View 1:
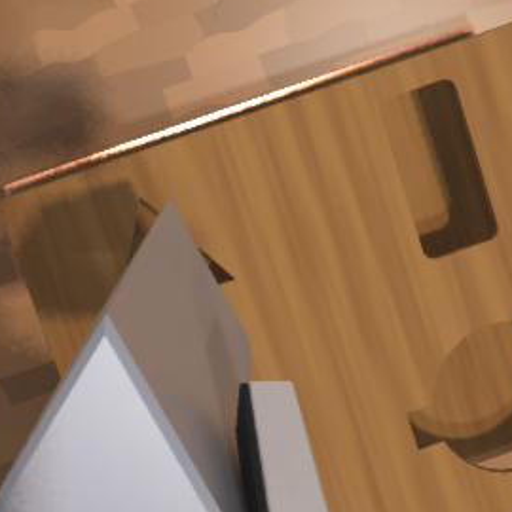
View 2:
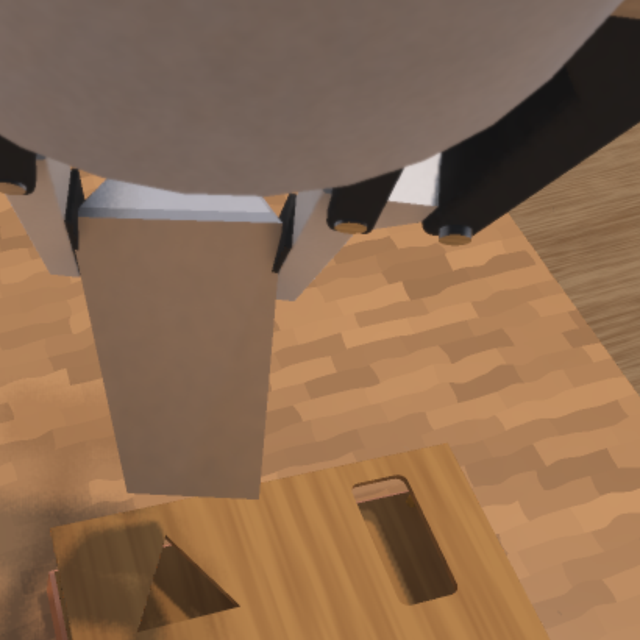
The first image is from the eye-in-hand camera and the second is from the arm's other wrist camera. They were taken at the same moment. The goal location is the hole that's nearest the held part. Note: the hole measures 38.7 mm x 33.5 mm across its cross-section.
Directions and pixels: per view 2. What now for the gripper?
Swing the held part's tail end 6° to the right and 3° further from the camera, pivoting on its tip. Roll it 20° anticlockwise, as seen from its tail end. Move the held part 3.6 mm to the right and 6.0 mm nearer to the camera. Then guide it straight in.
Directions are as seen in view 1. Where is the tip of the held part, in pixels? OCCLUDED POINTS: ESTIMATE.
[168, 290]
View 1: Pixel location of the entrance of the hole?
[164, 265]
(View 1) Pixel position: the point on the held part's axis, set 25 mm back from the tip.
[160, 316]
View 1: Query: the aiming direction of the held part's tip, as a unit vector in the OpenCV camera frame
[0.06, -0.16, 0.99]
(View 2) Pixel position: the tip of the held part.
[195, 464]
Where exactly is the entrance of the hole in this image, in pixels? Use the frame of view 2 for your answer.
[181, 590]
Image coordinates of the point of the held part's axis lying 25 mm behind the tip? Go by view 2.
[192, 420]
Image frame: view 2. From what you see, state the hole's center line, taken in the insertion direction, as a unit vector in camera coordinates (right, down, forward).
[-0.09, 0.58, 0.81]
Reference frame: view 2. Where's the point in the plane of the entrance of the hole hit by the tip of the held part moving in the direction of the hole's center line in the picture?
[175, 572]
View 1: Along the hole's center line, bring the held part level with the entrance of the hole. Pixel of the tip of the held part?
[155, 245]
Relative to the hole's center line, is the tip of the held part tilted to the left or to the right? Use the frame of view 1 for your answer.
Right
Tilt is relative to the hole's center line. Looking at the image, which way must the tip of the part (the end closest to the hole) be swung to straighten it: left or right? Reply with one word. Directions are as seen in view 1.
left
